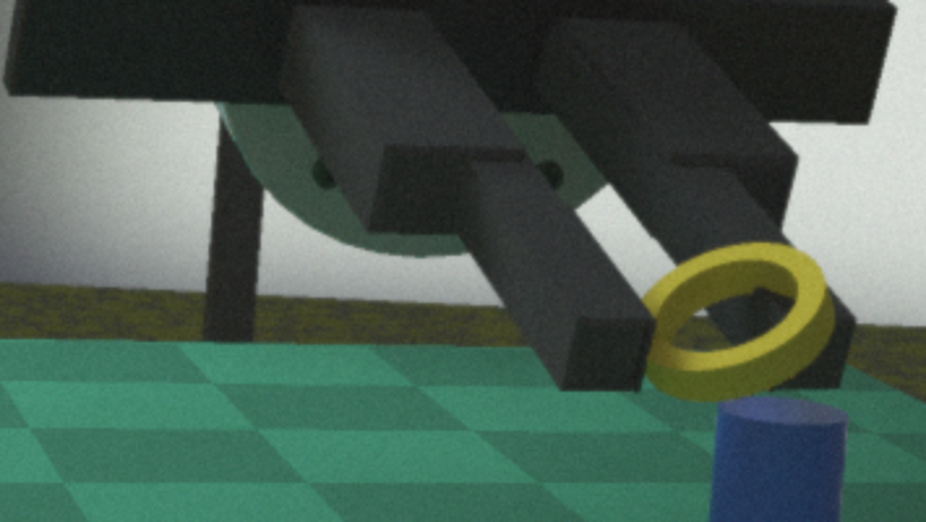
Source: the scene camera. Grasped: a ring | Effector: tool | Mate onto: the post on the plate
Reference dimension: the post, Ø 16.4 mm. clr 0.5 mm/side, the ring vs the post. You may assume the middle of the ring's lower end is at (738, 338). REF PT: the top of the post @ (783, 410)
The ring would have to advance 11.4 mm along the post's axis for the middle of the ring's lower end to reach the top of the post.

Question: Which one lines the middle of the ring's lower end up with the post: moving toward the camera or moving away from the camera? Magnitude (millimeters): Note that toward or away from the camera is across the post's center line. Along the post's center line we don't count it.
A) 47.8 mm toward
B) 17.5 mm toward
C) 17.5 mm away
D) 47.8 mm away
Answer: C
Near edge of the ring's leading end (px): (749, 397)
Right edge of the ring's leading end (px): (835, 320)
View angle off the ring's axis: 55°
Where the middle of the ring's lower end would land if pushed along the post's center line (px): (730, 434)
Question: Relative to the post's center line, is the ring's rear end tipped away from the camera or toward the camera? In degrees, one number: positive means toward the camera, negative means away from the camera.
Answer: 28
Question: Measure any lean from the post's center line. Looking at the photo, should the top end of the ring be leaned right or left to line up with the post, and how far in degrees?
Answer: Right, 19°
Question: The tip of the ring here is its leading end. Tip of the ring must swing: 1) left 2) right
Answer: 1
